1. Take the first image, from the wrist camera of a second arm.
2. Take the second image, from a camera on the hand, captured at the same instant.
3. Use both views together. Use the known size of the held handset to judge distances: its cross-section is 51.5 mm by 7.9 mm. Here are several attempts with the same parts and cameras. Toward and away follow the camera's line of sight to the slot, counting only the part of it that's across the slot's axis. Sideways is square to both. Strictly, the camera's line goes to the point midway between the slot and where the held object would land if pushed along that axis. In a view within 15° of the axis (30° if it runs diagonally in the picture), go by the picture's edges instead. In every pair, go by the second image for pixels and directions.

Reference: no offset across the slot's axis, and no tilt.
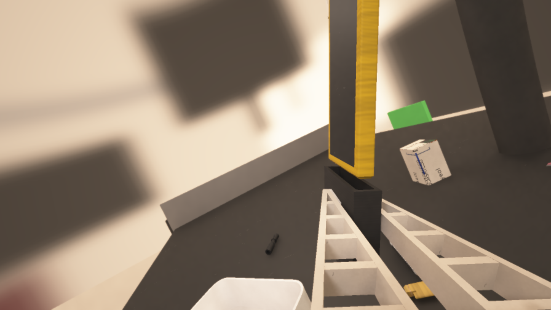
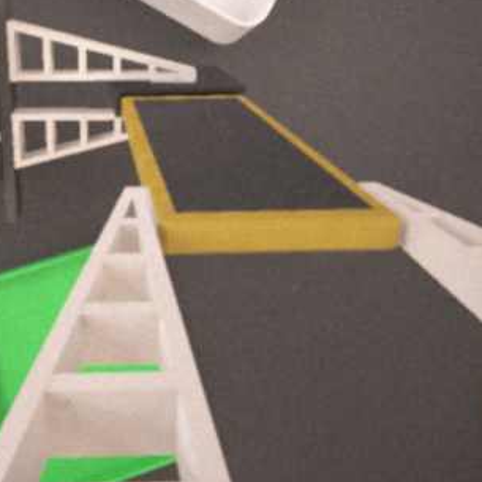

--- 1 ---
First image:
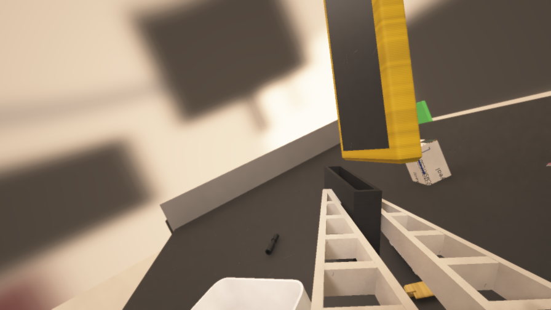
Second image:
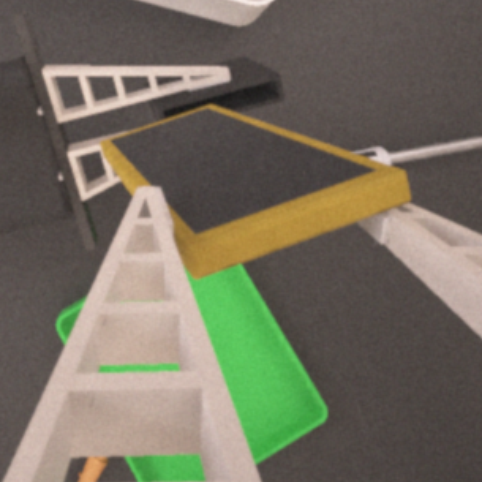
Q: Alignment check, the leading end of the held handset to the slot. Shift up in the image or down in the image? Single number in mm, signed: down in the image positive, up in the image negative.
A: -8.0
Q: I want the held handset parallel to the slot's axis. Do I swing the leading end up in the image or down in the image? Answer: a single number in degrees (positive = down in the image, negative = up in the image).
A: -7
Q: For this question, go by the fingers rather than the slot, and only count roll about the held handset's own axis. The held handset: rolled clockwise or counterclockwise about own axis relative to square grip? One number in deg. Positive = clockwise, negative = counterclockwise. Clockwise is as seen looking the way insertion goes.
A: -16
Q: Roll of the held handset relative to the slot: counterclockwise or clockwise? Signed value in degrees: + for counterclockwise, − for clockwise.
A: 1
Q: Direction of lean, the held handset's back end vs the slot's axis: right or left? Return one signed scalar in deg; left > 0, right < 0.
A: -7
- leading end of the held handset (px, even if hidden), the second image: [158, 130]
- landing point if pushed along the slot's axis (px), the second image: [153, 121]

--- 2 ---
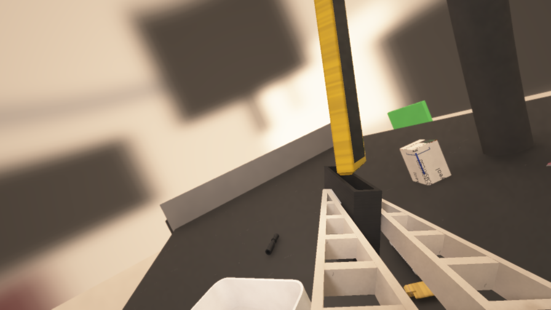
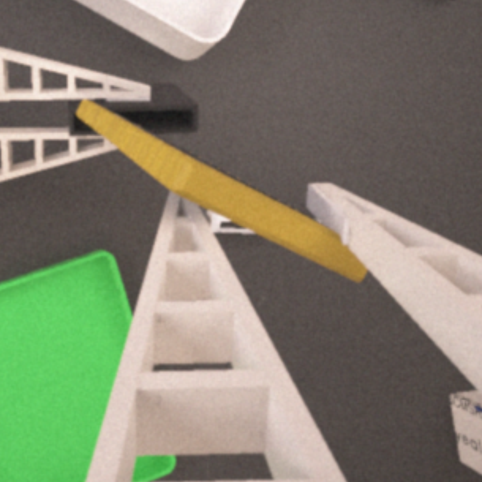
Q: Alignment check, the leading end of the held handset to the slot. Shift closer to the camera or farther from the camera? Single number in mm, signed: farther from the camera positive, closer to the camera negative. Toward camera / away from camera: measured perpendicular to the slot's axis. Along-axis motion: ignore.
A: -3.0
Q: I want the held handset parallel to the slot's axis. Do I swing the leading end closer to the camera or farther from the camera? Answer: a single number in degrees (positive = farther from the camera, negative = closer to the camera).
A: -1
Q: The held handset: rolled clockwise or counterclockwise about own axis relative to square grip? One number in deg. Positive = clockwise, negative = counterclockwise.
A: 29
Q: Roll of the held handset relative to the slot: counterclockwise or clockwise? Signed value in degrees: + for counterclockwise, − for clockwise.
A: -29
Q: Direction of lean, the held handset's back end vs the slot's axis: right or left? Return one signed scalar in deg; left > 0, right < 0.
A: -10
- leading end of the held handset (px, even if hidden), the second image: [131, 132]
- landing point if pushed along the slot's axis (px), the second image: [130, 129]

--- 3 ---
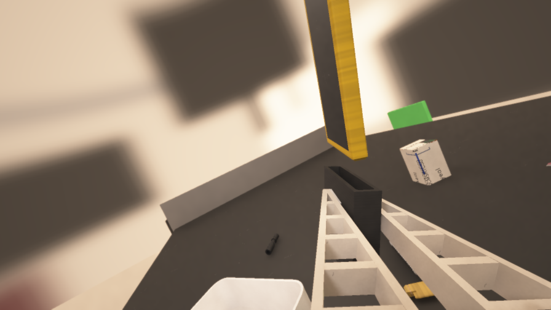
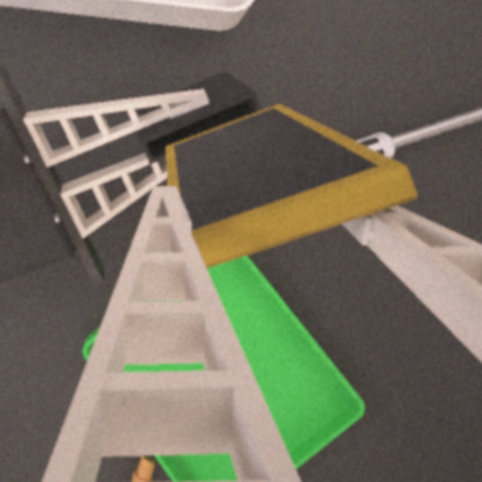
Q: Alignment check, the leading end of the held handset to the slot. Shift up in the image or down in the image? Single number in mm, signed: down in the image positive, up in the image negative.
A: 2.1
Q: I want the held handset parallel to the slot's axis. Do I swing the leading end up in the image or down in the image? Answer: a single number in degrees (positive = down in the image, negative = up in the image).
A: -8
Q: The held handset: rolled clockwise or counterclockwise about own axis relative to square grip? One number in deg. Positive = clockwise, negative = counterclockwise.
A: -22
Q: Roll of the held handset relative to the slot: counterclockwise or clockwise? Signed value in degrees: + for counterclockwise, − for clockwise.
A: -1
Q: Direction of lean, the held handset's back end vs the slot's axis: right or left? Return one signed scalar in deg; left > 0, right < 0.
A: 8
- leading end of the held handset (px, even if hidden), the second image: [224, 133]
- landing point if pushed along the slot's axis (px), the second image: [216, 124]

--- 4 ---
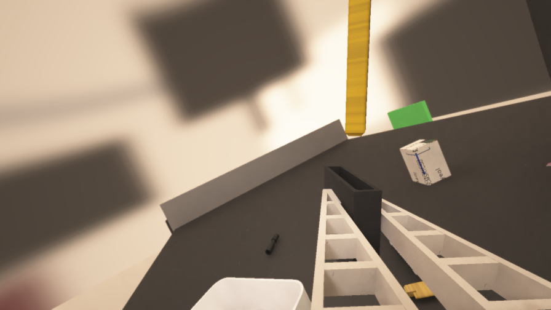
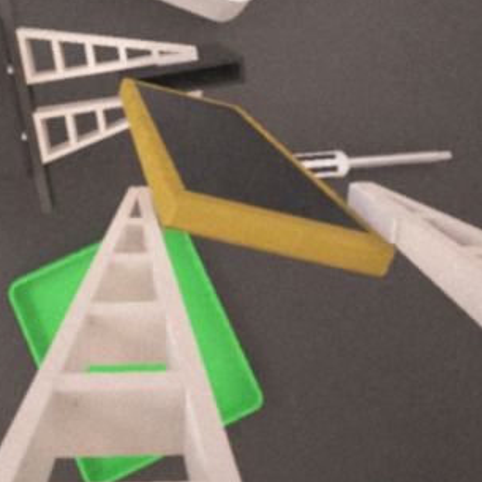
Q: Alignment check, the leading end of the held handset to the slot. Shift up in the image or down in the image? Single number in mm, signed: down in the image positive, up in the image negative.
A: -4.0
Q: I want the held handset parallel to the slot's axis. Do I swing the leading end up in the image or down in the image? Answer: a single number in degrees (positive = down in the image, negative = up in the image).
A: 1
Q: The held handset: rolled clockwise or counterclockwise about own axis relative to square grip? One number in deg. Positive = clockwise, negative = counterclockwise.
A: 16
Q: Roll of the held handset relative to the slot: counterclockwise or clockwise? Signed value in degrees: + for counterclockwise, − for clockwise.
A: -24
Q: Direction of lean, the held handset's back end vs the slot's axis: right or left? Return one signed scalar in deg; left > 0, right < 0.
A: -1
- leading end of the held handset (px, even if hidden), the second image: [179, 100]
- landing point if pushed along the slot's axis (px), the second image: [169, 88]
